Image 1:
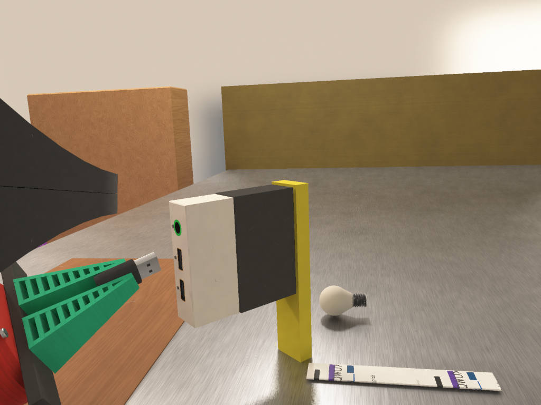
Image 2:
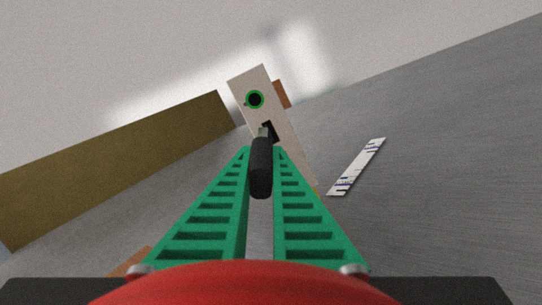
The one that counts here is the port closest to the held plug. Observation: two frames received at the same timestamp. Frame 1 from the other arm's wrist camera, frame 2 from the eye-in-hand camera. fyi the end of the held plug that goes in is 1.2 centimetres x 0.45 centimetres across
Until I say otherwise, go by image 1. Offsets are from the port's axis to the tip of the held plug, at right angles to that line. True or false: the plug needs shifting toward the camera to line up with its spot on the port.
True

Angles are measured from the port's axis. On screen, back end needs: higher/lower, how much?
Higher, 12°

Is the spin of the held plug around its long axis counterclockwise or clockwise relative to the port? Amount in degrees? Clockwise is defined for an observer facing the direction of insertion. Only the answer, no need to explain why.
clockwise, 25°

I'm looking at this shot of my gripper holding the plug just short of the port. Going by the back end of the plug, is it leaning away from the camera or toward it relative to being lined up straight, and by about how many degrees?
Away from the camera, 16°
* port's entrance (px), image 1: (180,259)
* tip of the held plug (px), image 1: (157,261)
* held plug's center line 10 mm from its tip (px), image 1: (140,268)
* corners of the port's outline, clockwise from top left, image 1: (177,248), (181,249), (182,270), (178,268)
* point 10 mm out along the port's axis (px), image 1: (163,263)
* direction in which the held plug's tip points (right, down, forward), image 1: [0.85, -0.38, 0.37]
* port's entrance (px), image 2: (270,132)
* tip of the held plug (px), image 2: (263,138)
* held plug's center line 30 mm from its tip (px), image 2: (260,177)
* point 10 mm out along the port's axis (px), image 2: (271,135)
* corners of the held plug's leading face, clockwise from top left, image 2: (258,127), (267,127), (268,149), (258,149)
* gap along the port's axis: 0.0116 m
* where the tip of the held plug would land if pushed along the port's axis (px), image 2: (262,134)
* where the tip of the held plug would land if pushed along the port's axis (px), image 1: (176,256)
